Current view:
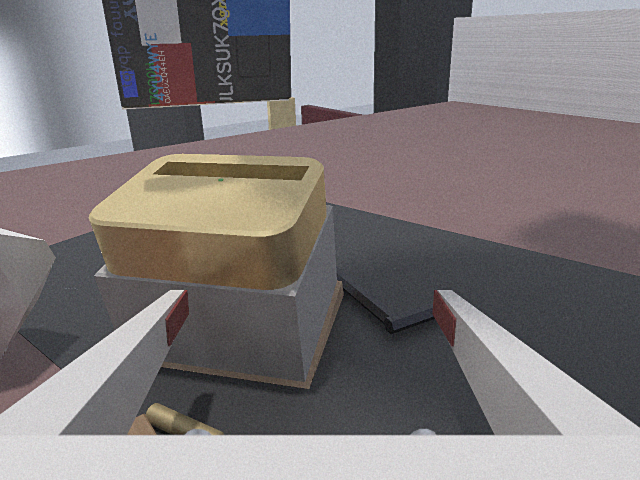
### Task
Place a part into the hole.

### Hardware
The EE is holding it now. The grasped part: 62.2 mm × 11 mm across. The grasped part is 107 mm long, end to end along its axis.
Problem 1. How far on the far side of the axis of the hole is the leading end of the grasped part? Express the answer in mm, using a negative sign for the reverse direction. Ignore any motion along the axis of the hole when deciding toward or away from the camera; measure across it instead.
1.9

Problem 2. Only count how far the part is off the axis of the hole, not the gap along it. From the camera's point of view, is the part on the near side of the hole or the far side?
The far side.

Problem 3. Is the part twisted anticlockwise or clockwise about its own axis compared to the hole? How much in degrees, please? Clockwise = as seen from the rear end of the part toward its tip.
28.9° anticlockwise

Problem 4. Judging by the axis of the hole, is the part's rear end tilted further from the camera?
Yes

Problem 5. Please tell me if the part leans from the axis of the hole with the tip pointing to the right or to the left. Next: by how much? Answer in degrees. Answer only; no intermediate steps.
5.1° left

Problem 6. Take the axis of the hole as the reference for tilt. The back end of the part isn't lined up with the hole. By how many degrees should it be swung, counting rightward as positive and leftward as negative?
-5.1°
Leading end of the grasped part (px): [208, 101]
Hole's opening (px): [229, 170]
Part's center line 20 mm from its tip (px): [203, 46]
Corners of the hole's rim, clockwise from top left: [152, 174], [167, 161], [309, 166], [301, 180]
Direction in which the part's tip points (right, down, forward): [0.00, 0.88, 0.47]
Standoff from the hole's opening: 28.3 mm
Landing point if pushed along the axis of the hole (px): [221, 169]
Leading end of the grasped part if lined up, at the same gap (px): [217, 102]
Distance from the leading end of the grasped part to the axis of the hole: 3.7 mm
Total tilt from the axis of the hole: 5.7°
